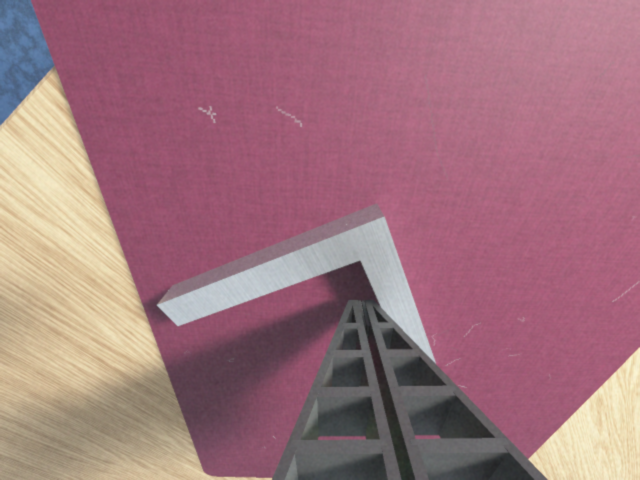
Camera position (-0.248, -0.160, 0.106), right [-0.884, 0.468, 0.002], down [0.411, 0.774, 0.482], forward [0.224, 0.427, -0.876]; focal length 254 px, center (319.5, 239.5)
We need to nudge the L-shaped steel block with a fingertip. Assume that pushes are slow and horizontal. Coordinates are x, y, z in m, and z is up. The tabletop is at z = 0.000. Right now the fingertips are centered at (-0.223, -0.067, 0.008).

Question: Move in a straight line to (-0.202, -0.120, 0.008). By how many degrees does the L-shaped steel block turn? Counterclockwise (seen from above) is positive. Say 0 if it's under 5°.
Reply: 0

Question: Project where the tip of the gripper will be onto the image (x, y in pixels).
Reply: (269, 245)

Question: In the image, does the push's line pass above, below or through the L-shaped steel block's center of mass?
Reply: Through it

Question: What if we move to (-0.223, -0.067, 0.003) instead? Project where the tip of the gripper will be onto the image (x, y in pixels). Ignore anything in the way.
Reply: (359, 299)
